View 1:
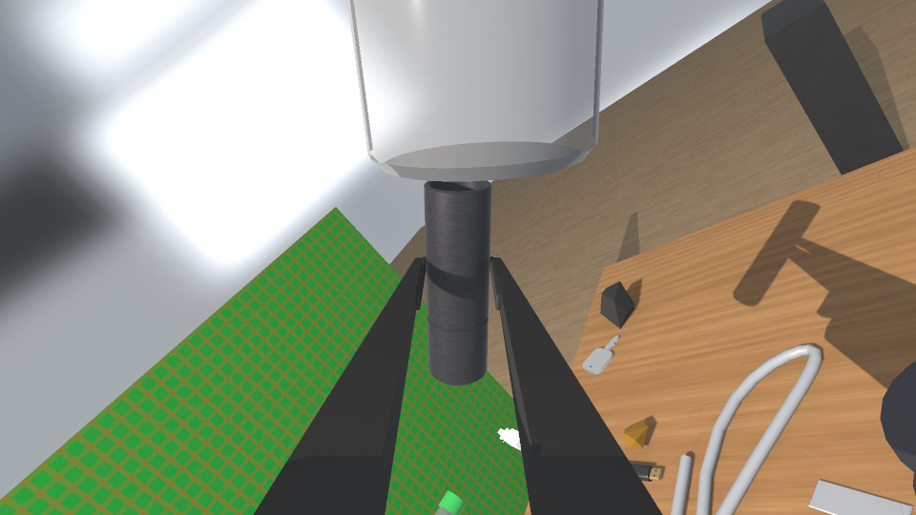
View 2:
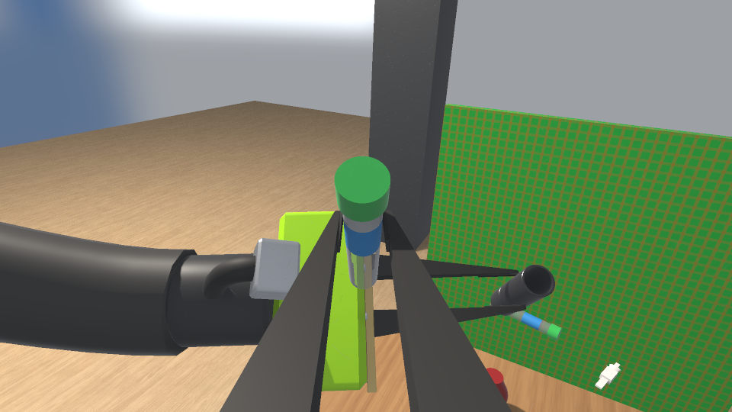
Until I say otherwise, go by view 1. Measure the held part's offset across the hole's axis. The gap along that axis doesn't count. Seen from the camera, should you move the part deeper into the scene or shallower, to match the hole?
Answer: Deeper
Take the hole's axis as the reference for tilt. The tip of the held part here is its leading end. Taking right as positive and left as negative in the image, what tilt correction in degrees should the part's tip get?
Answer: -4°
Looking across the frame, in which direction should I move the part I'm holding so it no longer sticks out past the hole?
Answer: To the left.
